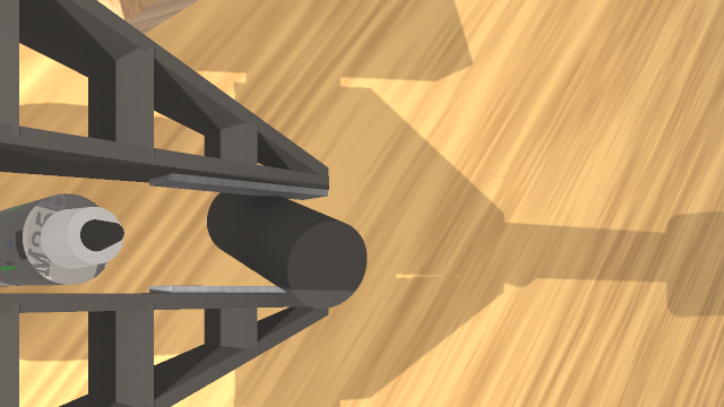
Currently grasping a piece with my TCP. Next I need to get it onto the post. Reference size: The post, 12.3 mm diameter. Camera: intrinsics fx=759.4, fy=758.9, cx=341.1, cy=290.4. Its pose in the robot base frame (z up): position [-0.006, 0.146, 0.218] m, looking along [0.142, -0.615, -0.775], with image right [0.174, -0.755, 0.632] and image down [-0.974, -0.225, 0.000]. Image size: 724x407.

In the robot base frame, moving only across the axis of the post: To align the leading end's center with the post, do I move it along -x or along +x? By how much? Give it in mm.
9 mm -x

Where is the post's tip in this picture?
(114, 232)

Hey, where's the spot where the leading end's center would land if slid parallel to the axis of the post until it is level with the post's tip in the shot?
(230, 220)

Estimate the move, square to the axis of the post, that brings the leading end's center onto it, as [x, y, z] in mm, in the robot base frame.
[-9.0, 22.9, 0.0]

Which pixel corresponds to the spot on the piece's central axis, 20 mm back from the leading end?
(284, 242)

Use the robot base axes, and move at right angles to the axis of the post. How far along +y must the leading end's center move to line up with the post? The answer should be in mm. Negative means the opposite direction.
23

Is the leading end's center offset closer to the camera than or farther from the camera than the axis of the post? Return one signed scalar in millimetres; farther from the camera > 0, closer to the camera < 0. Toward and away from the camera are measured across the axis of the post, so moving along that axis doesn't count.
25

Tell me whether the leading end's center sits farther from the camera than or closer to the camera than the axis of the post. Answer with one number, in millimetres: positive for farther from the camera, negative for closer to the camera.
25

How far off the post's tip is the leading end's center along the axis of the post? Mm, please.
4 mm

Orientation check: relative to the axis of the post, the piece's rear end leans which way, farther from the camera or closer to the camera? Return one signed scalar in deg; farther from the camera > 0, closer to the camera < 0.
-11

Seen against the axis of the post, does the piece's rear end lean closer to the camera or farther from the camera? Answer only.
Closer

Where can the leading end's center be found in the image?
(241, 219)

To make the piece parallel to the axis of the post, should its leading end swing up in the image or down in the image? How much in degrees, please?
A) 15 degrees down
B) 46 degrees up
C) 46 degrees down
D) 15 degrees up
A

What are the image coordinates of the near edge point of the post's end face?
(105, 234)

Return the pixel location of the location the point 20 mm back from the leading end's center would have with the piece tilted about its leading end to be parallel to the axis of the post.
(300, 211)

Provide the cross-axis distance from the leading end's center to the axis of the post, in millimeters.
25
